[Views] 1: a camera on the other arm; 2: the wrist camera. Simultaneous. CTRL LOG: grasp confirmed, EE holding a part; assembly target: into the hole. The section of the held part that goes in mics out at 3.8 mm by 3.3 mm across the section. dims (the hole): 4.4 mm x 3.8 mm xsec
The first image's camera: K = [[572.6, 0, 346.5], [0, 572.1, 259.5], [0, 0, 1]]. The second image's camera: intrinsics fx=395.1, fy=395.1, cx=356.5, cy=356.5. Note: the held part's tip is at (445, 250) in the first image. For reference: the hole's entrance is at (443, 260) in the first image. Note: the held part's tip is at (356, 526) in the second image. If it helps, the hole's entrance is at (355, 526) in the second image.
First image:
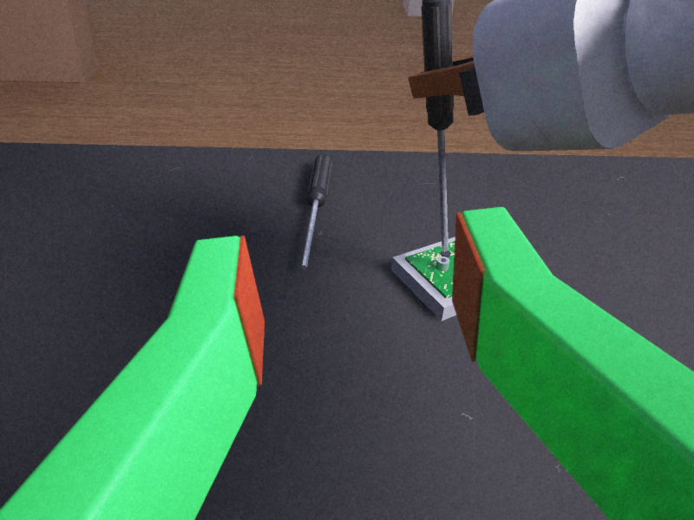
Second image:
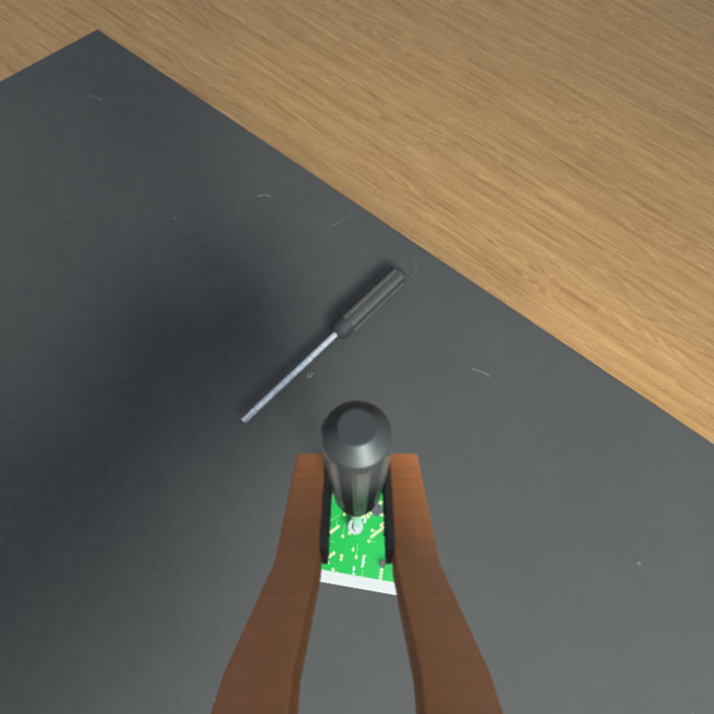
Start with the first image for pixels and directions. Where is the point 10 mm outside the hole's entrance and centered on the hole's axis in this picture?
(445, 246)
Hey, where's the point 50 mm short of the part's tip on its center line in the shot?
(442, 173)
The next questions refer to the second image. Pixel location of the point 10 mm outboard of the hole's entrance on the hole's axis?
(357, 527)
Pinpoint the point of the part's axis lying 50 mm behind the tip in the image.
(356, 509)
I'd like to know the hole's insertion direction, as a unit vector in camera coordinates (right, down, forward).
[-0.09, 0.36, 0.93]
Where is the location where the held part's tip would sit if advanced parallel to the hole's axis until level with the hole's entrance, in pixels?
(355, 525)
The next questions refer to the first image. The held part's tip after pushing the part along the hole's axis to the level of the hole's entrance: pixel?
(443, 259)
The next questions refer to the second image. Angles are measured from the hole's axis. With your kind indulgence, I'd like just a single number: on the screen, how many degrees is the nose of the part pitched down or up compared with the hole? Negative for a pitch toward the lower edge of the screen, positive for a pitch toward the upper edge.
-9°
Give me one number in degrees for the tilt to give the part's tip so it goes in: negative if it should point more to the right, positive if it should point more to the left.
+5°
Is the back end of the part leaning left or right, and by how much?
Left, 5°
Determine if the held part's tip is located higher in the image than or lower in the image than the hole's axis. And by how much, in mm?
0 mm
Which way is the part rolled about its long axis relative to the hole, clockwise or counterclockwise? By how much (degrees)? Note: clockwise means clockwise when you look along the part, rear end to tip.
Can't tell exactly from this view: somewhere between 5 degrees counterclockwise and 36 degrees counterclockwise. I'd look again from closer, or from another side.
